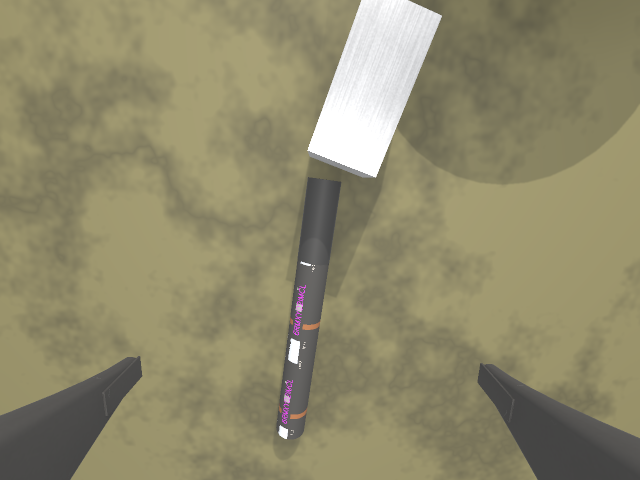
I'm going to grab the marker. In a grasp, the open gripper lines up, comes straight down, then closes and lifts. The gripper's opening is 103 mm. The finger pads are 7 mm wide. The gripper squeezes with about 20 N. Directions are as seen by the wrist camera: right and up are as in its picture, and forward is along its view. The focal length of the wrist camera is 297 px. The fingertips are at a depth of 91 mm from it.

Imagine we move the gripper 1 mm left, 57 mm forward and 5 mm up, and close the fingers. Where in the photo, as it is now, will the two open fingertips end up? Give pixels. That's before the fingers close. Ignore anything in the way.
(208, 307) and (415, 312)

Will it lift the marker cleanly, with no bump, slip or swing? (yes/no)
no
